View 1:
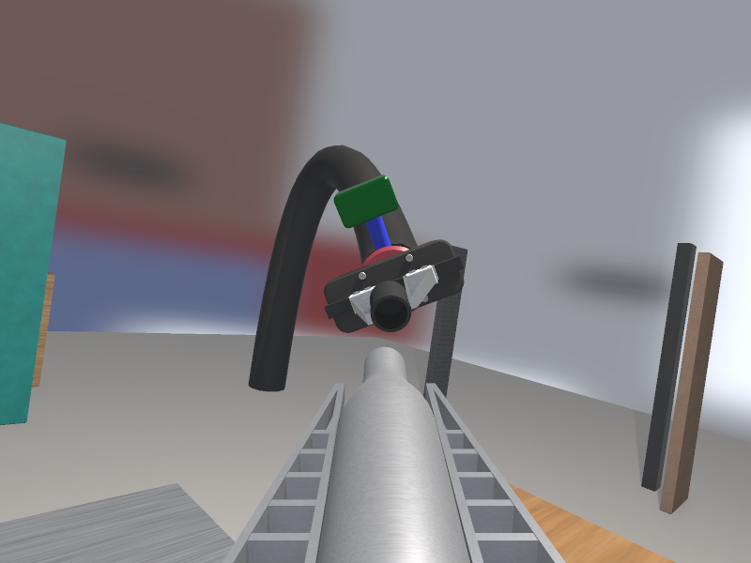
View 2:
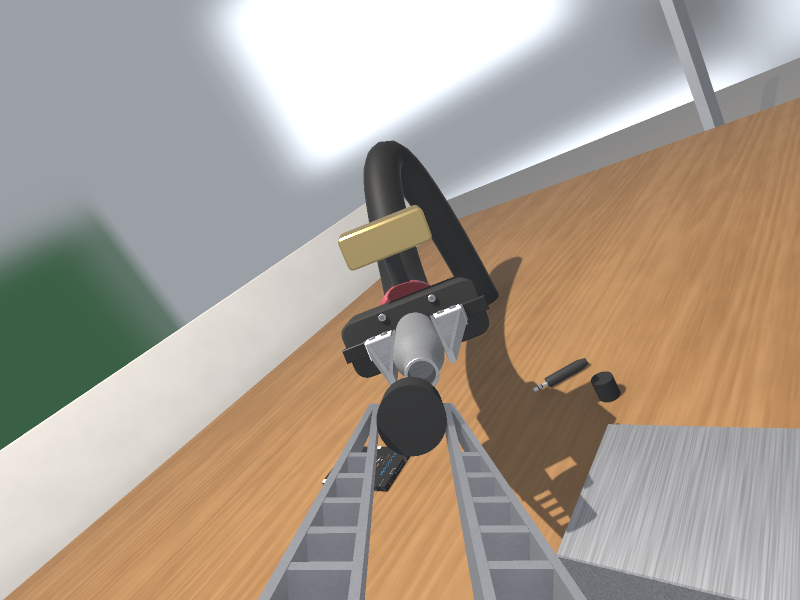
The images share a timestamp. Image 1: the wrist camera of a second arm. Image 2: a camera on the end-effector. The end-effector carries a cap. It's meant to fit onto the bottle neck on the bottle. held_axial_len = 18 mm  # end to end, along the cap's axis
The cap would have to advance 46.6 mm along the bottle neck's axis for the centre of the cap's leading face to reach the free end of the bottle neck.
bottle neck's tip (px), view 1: (384, 365)
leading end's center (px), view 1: (390, 314)
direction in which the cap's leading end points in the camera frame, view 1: [0.03, 0.33, -0.94]
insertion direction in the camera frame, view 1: [0.00, 0.22, -0.98]
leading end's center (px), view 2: (411, 407)
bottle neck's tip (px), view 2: (421, 374)
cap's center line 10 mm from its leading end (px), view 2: (411, 414)
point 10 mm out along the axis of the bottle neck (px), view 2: (422, 381)
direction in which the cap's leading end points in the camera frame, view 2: [0.03, 0.04, 1.00]
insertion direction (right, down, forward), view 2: [0.01, -0.08, 1.00]
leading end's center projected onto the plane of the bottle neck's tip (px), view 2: (409, 370)
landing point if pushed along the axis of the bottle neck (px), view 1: (395, 356)
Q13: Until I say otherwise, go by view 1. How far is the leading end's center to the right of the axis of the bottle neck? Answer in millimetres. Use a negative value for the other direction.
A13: 3.8
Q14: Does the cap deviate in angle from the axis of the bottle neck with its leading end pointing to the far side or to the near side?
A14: far side
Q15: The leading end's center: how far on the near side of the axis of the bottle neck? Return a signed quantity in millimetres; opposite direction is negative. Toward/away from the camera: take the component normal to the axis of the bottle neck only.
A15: 3.0
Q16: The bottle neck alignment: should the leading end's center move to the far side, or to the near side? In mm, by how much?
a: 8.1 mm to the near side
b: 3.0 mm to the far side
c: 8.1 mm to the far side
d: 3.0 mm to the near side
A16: b
